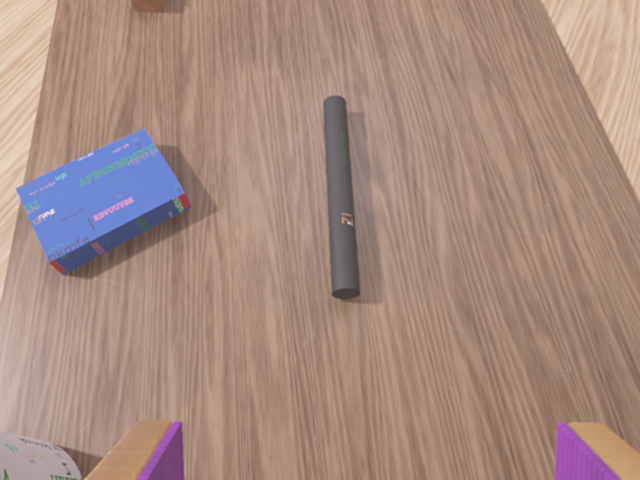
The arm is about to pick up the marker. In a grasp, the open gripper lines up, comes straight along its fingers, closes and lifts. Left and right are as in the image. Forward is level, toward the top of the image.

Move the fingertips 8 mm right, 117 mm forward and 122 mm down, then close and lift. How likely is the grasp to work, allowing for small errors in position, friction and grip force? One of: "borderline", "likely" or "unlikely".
borderline

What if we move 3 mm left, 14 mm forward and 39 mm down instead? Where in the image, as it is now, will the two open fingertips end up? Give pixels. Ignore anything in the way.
(210, 422) and (487, 423)

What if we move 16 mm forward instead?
(192, 389) and (540, 390)
